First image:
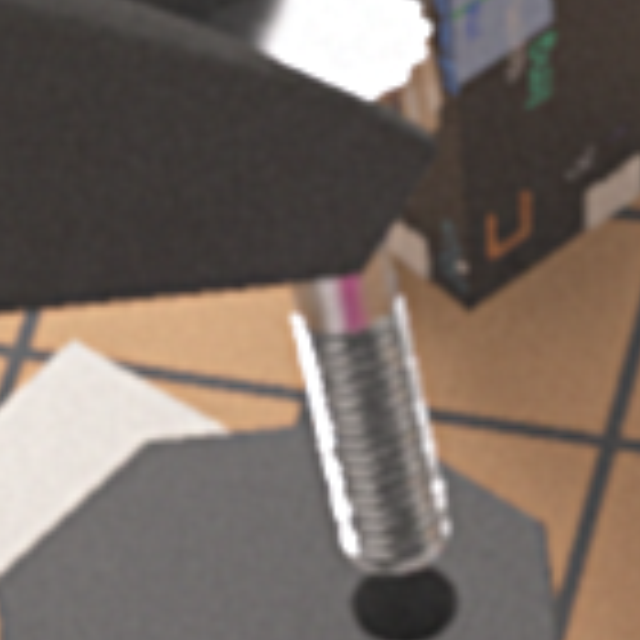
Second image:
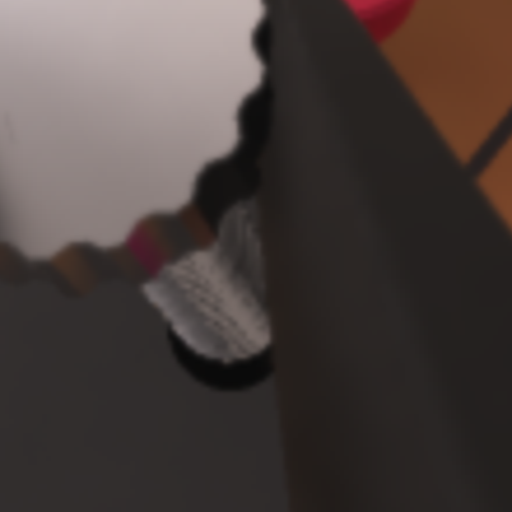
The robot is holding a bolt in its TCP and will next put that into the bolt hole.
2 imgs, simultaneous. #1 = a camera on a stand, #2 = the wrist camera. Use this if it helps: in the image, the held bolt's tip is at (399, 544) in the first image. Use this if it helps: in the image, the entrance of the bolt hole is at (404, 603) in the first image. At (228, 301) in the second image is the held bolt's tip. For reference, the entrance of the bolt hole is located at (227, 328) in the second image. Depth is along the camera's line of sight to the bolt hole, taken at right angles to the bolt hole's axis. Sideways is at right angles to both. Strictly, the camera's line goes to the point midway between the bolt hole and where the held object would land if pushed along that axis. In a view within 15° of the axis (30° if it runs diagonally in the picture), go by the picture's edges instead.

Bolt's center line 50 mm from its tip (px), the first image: (319, 175)
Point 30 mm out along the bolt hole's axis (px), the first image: (392, 431)
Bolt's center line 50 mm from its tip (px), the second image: (110, 126)
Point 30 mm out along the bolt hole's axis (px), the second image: (255, 241)
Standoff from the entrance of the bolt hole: 10 mm
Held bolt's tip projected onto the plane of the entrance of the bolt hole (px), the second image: (220, 326)
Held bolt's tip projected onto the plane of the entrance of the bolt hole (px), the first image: (403, 599)

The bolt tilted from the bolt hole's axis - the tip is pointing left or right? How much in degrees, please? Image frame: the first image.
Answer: Right, 6°

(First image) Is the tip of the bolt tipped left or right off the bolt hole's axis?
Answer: Right

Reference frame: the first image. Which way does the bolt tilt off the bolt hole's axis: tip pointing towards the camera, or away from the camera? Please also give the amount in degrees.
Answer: Towards, 14°

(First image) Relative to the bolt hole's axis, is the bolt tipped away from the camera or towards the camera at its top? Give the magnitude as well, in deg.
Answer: Away, 14°

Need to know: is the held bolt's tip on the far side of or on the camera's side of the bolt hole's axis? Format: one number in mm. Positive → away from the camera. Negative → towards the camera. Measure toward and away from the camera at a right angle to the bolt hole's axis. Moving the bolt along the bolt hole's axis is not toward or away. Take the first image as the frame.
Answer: 1
